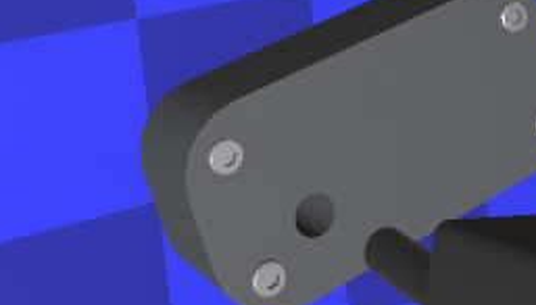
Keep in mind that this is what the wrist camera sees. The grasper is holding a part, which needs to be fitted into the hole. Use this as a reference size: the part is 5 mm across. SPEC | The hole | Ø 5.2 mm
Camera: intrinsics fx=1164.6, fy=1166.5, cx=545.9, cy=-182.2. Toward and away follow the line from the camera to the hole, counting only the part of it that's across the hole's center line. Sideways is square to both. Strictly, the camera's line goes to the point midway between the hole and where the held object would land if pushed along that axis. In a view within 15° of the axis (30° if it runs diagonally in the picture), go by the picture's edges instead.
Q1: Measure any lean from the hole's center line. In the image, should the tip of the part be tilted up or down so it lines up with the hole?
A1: down
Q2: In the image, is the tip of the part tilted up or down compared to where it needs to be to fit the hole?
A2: up
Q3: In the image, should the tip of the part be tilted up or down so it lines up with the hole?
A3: down
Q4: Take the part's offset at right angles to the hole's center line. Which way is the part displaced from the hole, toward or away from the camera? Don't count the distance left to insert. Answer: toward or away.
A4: away
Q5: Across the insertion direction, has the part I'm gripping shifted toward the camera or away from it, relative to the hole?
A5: It has shifted away from the camera.
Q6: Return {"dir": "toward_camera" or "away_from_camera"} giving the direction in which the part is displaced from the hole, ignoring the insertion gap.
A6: {"dir": "away_from_camera"}
